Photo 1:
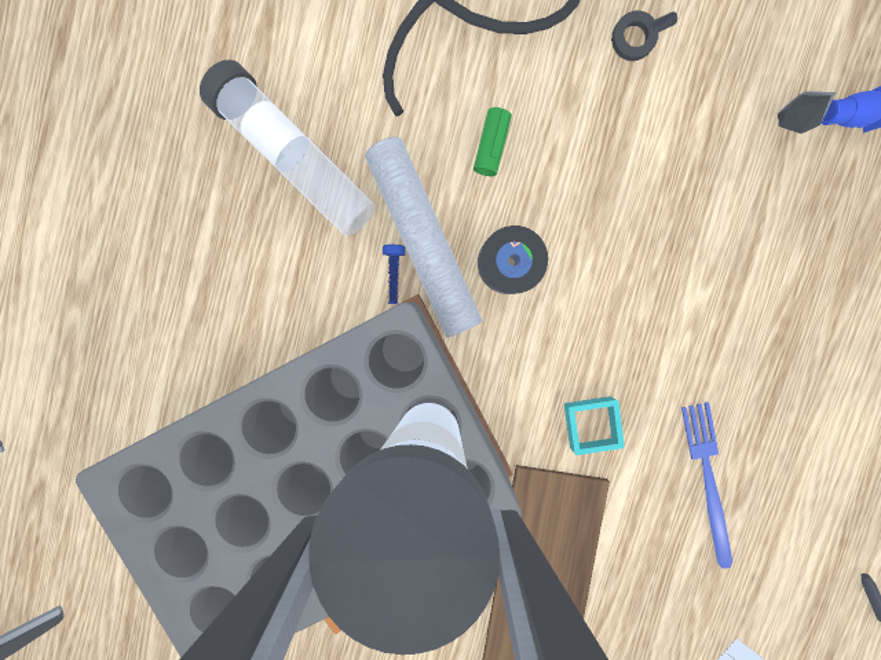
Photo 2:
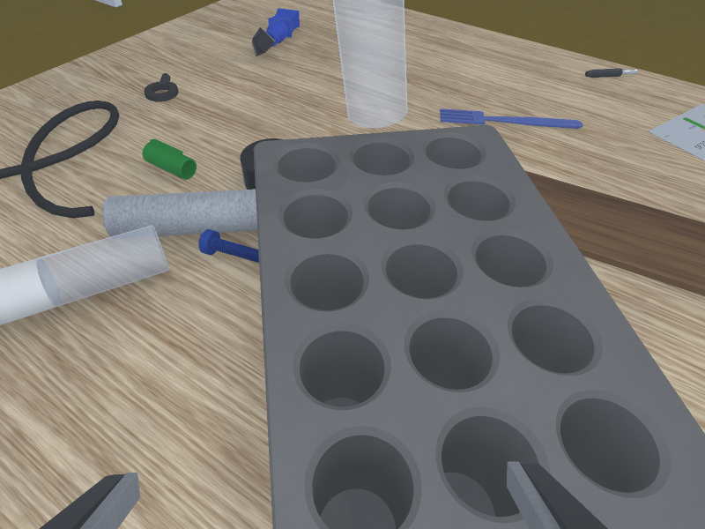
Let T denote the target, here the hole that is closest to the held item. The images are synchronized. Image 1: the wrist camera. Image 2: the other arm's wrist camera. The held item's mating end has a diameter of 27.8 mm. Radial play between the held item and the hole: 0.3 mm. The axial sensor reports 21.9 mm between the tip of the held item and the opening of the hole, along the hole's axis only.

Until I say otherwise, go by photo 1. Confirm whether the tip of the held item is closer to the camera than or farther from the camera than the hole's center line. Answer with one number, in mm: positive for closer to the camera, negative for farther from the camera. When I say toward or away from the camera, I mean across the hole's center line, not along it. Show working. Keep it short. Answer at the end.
Photo 1: tip at [429, 432], hole at [430, 426]
Photo 2: tip at [377, 114], hole at [381, 155]
Let g be the gap along the axis, d the offset away from photo 1's camera, and s the offset to the right in photo 1
s ≈ -0.4 mm
In photo 1 it looks 3.1 mm out along the axis: 0.3 g + 0.95 d = 3.1
In photo 2 it looks 18.5 mm out along the axis: 0.82 g - 0.17 d + 0.54 s = 18.5
Solving: g = 22.1 mm, d = -3.7 mm
Final answer: 3.7
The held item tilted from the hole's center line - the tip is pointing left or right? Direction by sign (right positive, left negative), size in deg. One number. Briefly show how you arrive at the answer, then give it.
Tip at [429, 432]
50 mm back along its center line: [423, 458]
If it were straight, that would be at [424, 479]
The difference has a component of 2.8 px left
At about 2.91 px/mm, that's 2.8 / 2.91 = 1.0 mm
Its tail end leans asin(1.0 / 50) = 1° that way, so its tip points right
Final answer: 1
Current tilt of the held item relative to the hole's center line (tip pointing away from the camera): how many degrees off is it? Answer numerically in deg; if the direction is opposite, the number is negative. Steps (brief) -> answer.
Tip at [429, 432]
50 mm back along its center line: [423, 458]
If it were straight, that would be at [424, 479]
The difference has a component of 20.2 px closer to the camera
At about 2.83 px/mm, that's 20.2 / 2.83 = 7.1 mm
Its tail end leans asin(7.1 / 50) = 8° that way, so its tip points farther from the camera
Final answer: 8
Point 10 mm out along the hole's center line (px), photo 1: [429, 432]
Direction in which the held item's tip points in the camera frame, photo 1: [0.01, 0.07, 1.00]
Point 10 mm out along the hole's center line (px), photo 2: [383, 138]
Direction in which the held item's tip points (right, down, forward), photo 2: [0.11, 0.69, 0.71]
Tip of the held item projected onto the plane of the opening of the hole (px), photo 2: [374, 154]
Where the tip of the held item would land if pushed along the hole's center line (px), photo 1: [430, 419]
